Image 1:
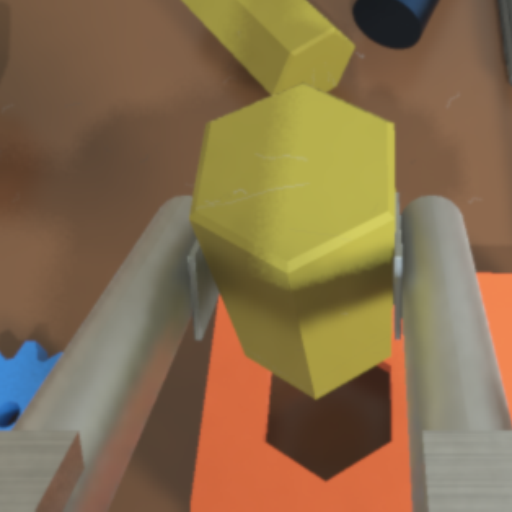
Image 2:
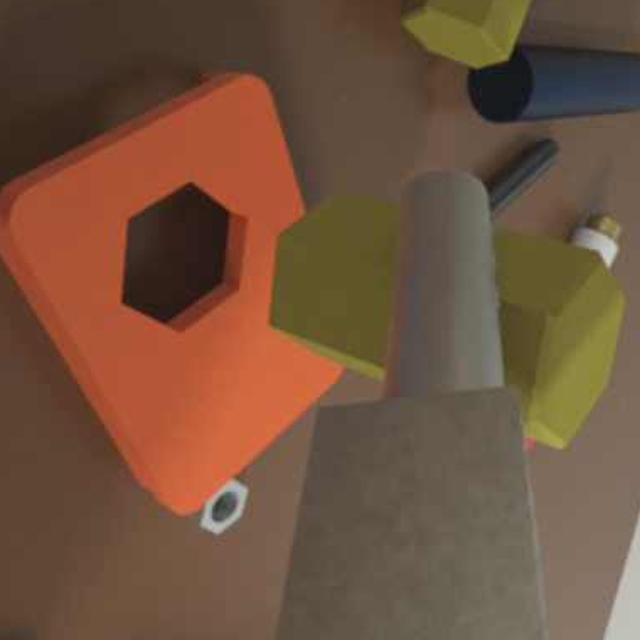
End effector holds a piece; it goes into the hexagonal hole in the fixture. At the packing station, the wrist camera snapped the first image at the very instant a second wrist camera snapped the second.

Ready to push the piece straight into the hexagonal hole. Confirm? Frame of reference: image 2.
Not yet. Tilt the piece's tail end 2 degrees down in the image, pivoting on its leading end. Move the piece 7.8 mm down in the image and 5.1 mm towards the camera. Then push it straight in.
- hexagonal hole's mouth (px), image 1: [328, 402]
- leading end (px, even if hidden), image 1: [320, 317]
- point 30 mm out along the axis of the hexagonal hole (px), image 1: [325, 367]
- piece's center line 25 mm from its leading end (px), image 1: [312, 270]
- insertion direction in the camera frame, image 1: [-0.03, 0.59, 0.81]
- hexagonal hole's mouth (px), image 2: [188, 257]
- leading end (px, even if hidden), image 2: [323, 273]
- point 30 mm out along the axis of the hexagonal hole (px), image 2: [273, 291]
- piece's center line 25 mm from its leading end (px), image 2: [411, 300]
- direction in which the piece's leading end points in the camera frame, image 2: [-0.83, -0.25, 0.51]
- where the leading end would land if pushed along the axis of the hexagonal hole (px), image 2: [215, 233]
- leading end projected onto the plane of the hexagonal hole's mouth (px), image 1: [326, 367]
